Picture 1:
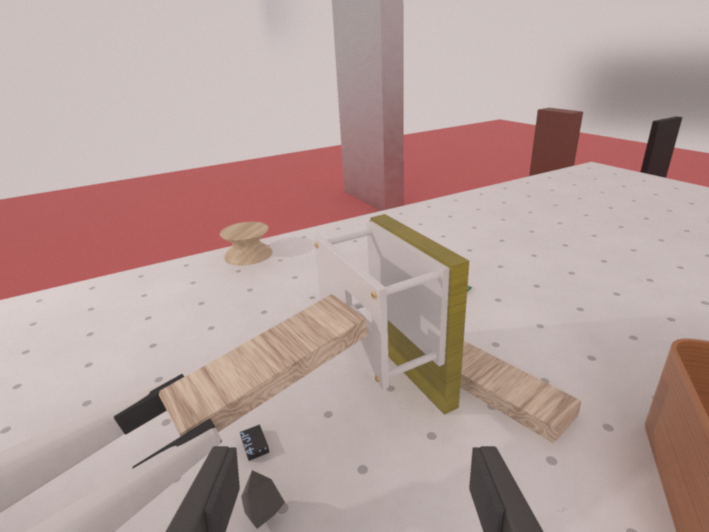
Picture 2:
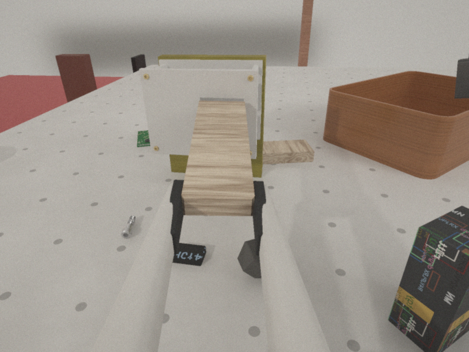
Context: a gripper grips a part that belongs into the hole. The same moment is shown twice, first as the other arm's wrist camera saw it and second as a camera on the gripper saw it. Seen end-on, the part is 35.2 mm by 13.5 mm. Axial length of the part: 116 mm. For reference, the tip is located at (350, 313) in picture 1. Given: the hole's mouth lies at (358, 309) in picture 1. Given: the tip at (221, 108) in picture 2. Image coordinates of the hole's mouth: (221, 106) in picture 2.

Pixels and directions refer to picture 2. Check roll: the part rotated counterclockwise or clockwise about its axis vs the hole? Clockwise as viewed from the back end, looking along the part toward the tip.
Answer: Clockwise
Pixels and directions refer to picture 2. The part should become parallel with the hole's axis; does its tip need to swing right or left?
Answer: Right
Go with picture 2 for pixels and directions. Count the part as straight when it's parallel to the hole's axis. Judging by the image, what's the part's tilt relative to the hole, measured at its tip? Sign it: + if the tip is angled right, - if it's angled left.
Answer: -9°
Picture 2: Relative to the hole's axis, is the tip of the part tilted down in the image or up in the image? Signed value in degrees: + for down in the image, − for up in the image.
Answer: -7
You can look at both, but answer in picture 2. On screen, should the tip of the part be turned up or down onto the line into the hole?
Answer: down
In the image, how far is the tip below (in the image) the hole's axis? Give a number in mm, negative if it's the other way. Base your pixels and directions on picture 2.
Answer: -0.2
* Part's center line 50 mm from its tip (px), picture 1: (282, 354)
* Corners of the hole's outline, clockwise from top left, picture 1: (344, 288), (371, 313), (372, 332), (346, 306)
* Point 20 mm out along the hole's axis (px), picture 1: (329, 319)
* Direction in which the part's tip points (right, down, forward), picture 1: [0.78, -0.43, 0.45]
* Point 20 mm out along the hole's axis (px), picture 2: (216, 114)
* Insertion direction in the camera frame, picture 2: [0.16, -0.48, 0.86]
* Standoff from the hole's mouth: 6.0 mm
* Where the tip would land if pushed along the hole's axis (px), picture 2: (223, 106)
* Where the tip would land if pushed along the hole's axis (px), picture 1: (358, 310)
